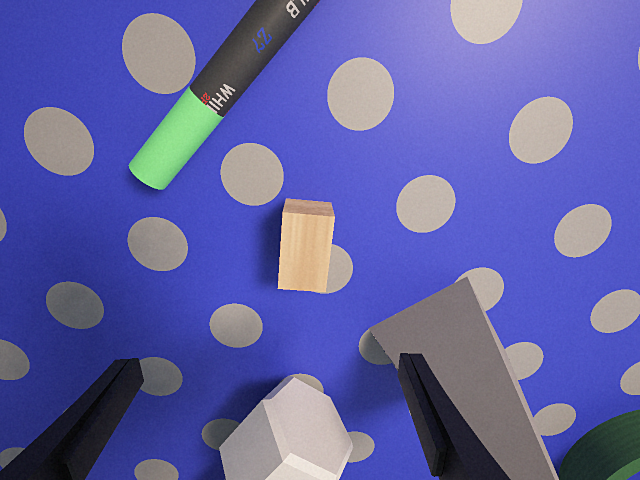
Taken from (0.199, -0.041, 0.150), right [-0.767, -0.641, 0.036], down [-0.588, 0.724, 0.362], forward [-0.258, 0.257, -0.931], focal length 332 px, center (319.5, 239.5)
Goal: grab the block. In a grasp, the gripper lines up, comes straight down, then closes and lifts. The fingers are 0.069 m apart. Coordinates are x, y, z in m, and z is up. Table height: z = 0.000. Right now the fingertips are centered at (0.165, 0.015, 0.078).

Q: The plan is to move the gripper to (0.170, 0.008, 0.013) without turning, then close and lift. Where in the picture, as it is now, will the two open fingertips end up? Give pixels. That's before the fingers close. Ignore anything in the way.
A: (210, 246) and (365, 245)

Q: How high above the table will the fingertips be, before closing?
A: 0.013 m

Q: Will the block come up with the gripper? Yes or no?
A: Yes
